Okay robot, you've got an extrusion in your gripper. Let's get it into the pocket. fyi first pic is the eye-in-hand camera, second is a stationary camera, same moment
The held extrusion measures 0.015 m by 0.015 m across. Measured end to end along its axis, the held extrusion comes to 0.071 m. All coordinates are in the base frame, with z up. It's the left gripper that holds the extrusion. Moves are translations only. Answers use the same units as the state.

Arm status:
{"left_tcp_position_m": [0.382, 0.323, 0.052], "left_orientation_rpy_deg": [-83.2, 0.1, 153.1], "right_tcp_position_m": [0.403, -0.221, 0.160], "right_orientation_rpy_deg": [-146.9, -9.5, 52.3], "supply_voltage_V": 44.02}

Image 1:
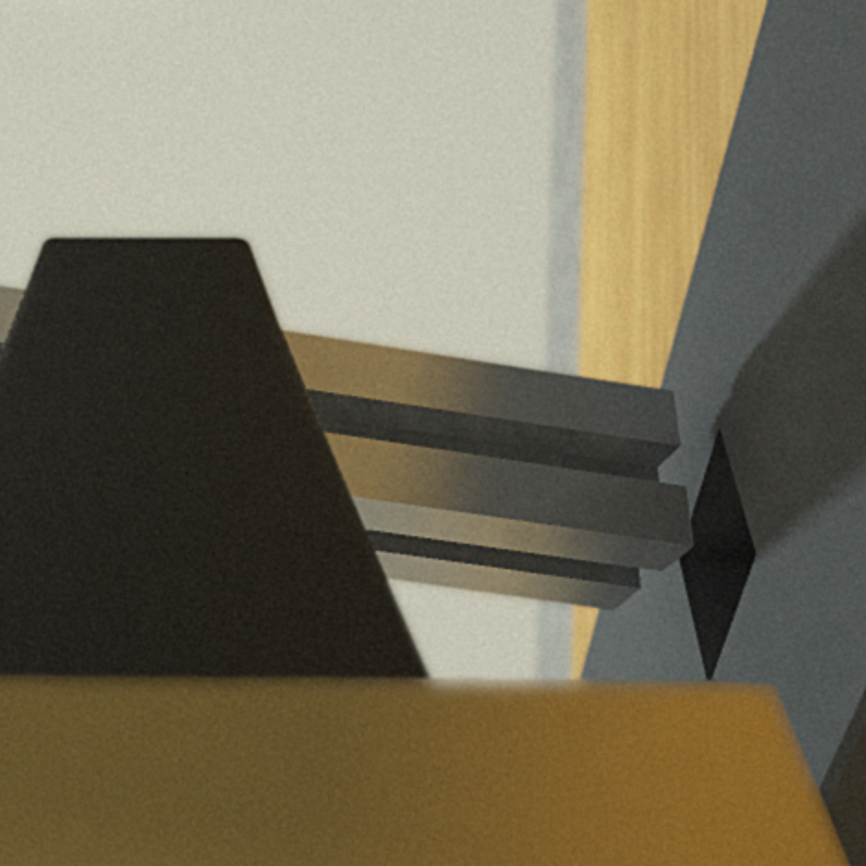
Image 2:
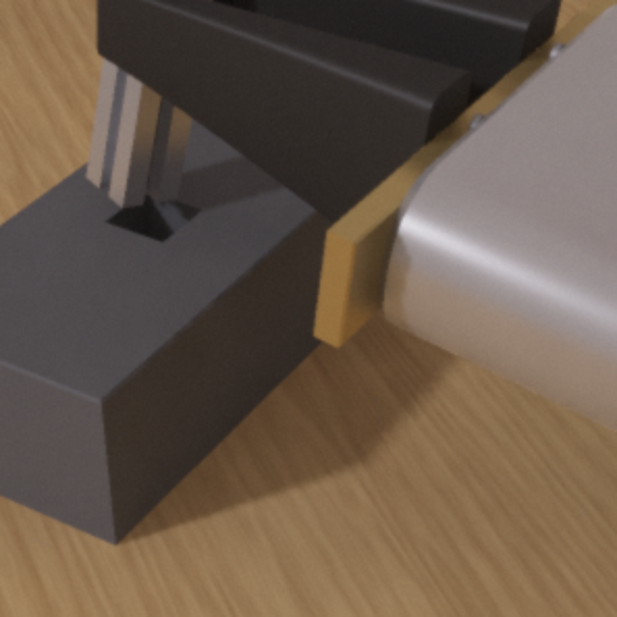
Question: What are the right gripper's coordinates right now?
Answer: [0.403, -0.221, 0.160]

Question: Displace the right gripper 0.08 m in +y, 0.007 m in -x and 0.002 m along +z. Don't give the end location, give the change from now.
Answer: [-0.007, 0.080, 0.002]
